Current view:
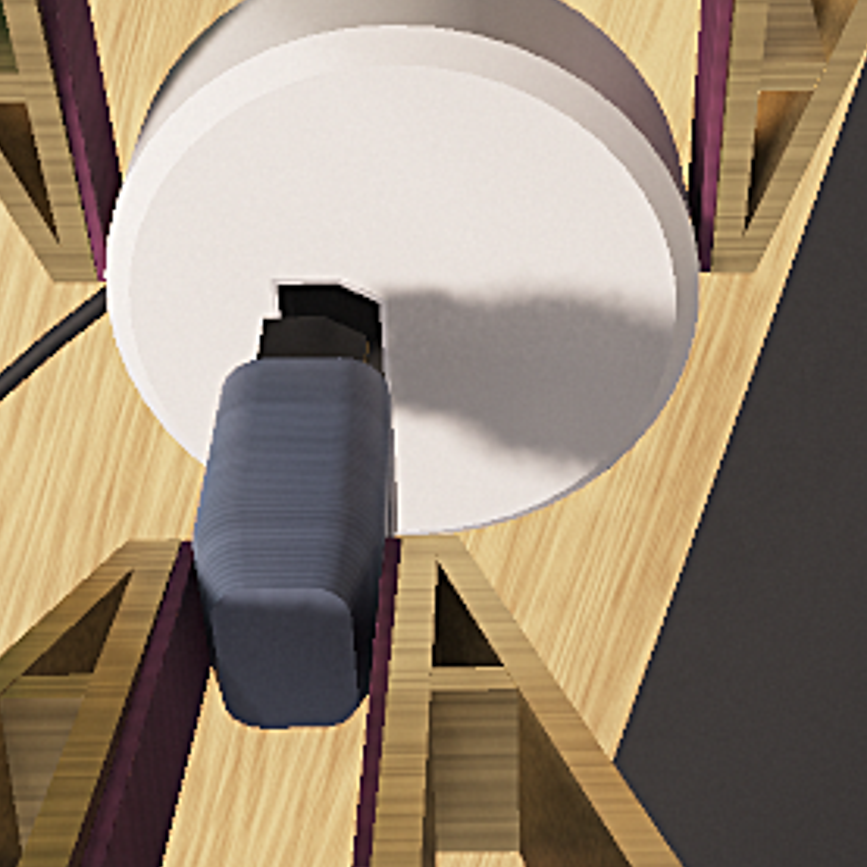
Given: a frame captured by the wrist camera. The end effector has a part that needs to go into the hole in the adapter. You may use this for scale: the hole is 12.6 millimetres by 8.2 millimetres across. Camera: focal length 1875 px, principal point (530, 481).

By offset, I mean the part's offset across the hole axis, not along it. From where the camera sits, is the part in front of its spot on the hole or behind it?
in front
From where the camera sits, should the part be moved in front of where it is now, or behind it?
behind
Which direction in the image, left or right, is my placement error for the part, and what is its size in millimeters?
Left, 0.7 mm
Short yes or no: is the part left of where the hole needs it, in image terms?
Yes
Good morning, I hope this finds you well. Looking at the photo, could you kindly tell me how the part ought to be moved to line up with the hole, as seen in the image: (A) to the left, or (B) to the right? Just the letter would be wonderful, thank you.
B
